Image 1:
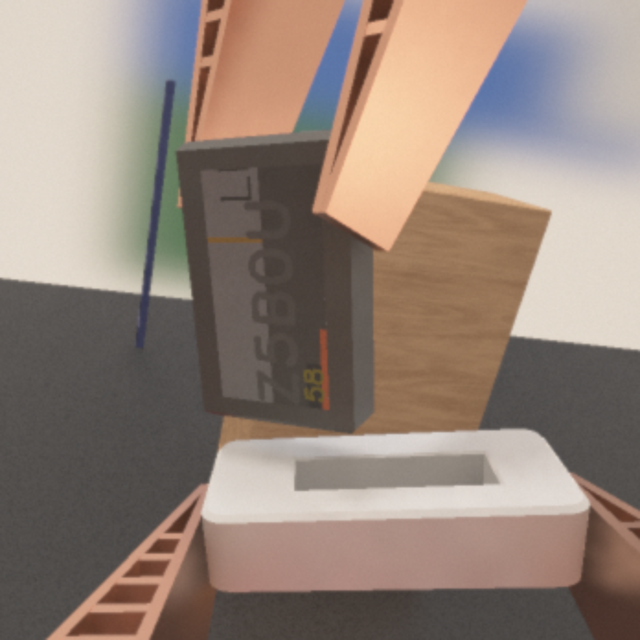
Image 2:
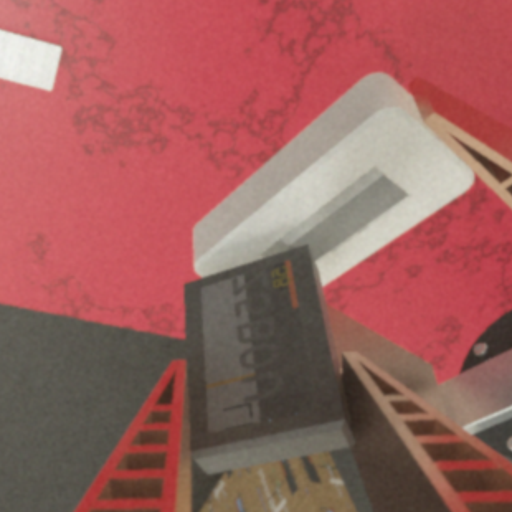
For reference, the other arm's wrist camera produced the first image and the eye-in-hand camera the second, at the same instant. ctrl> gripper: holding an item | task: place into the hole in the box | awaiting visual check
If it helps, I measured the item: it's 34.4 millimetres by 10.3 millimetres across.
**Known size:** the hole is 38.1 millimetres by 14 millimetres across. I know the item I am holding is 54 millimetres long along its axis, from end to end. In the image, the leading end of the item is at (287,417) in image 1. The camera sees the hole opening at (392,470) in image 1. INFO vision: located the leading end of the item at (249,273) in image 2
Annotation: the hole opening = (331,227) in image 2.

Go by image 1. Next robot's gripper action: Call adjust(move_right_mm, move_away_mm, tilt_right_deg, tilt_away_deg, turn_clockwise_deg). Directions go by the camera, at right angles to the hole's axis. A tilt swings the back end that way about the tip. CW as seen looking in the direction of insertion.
adjust(20.6, -10.2, 0, 0, -26)
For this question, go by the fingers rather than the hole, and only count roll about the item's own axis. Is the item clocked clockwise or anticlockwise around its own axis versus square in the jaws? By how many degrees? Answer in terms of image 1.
19° anticlockwise
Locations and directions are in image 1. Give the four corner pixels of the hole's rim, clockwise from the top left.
(295,458), (484,451), (501,483), (293,489)
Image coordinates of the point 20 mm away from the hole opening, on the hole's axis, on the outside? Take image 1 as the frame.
(392,372)
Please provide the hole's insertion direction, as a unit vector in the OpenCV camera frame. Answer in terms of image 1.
[0.09, 0.91, 0.40]
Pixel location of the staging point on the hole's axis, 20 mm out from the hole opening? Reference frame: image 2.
(344,282)
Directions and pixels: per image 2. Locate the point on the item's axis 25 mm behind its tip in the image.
(258,346)
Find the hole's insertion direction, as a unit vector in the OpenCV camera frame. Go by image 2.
[0.05, -0.76, 0.65]
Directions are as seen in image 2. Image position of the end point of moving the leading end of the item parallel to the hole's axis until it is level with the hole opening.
(246,252)
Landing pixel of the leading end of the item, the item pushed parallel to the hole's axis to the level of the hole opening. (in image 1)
(289,451)
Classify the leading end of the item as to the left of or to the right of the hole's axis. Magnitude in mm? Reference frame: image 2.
23 mm left
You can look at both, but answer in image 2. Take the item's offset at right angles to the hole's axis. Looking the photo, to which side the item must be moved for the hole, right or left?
Right
